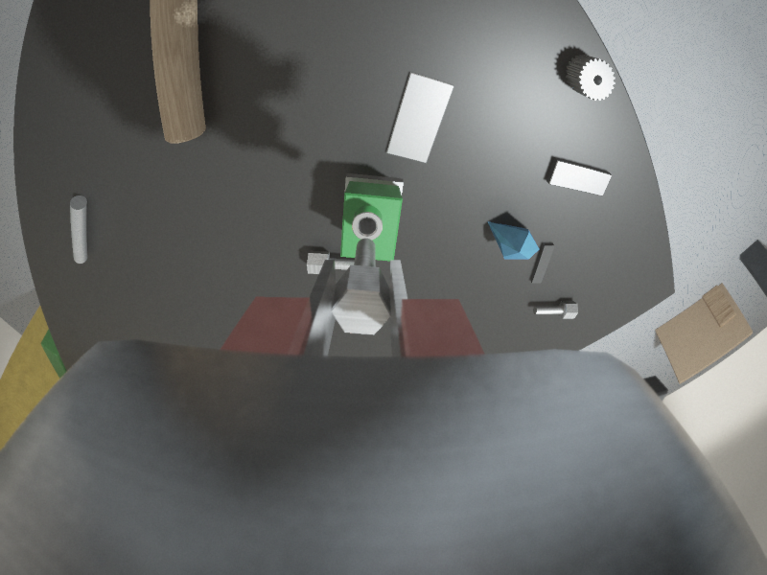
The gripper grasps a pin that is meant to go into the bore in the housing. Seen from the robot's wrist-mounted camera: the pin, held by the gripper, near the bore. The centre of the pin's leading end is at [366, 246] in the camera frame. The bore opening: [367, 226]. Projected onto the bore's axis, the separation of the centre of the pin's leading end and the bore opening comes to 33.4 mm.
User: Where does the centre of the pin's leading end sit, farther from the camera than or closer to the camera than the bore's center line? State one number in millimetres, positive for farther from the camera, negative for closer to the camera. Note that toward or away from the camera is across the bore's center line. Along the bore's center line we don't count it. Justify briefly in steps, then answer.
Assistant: Tip at [366, 246], bore at [367, 226]
Gap along the axis ≈ 33.4 mm
Pushed straight in, it lands at [368, 222]
Its miss has a component of 4.0 px closer to the camera
Scale that way ≈ 1.64 px/mm
Offset = 4.0 / 1.64 = 2.4 mm
Answer: -2.4
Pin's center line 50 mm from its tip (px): [361, 309]
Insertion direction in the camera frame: [-0.02, -0.50, 0.87]
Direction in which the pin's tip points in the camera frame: [-0.03, -0.50, 0.87]
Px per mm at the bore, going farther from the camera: 1.6
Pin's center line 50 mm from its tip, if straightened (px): [361, 309]
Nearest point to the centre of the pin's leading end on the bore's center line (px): [365, 251]
